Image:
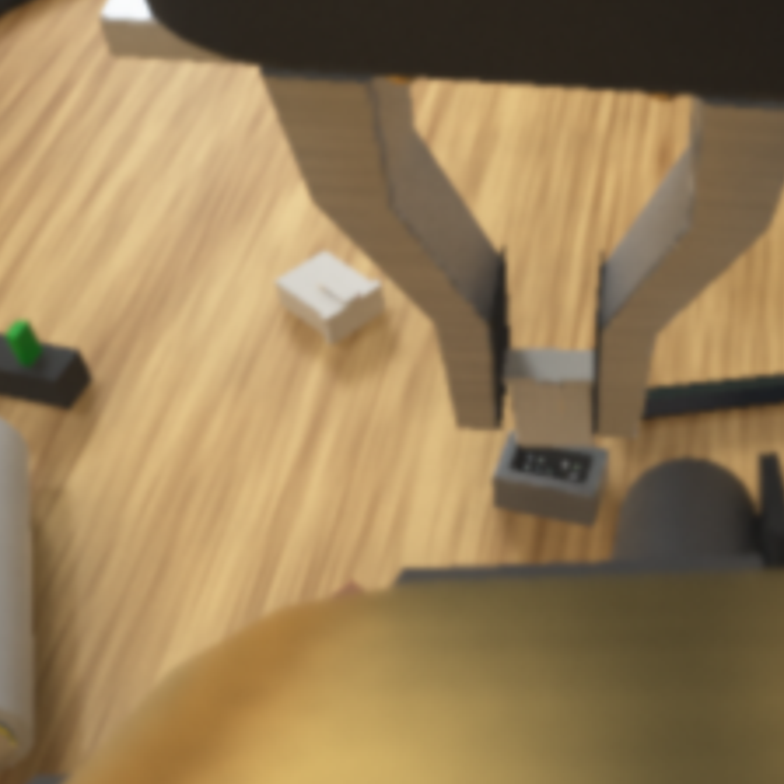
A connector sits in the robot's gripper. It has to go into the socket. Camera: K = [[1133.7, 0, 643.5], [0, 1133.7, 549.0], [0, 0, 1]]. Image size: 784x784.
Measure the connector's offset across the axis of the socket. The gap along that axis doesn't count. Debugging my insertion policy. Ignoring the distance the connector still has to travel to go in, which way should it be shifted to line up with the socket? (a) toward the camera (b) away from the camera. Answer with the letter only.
a
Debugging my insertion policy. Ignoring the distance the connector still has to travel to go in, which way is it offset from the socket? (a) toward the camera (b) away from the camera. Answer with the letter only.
b
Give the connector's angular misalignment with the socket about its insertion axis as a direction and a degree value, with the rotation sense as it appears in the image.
anticlockwise 10.4 deg
